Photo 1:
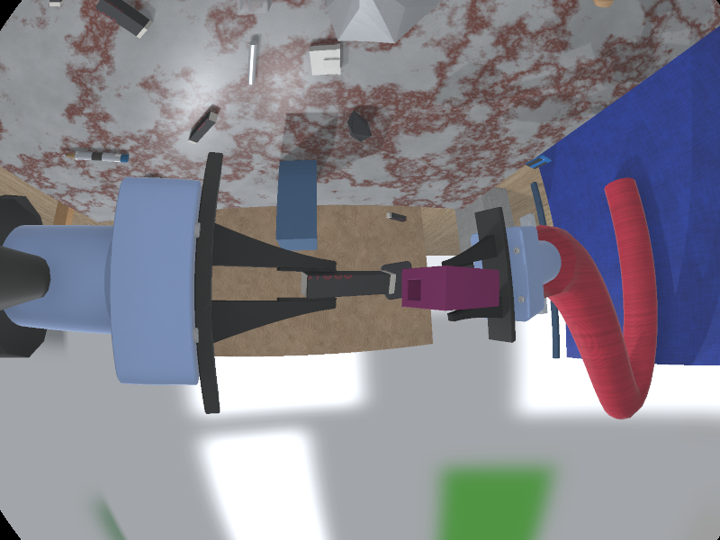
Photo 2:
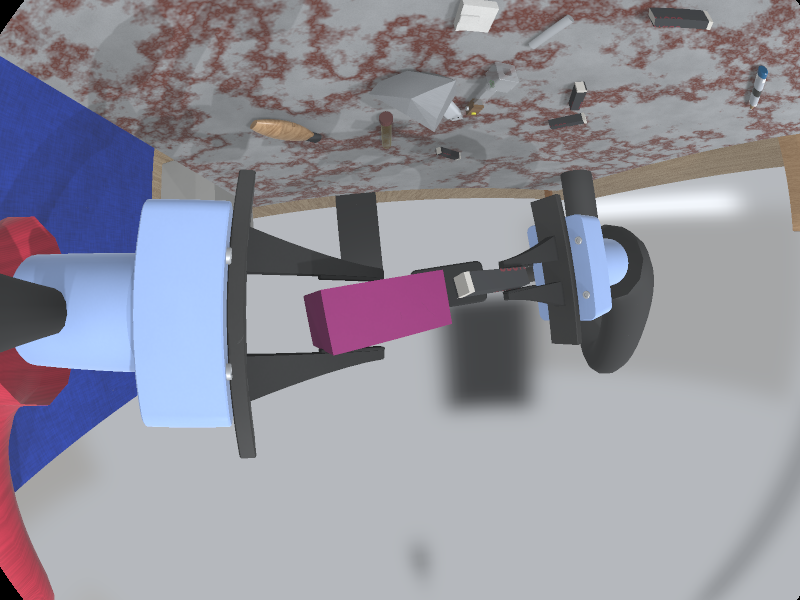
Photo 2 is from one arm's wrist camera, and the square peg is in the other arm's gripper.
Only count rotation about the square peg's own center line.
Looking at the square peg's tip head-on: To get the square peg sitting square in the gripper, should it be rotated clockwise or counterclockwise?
clockwise
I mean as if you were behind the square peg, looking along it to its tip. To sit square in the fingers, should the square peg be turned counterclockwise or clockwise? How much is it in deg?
13° counterclockwise
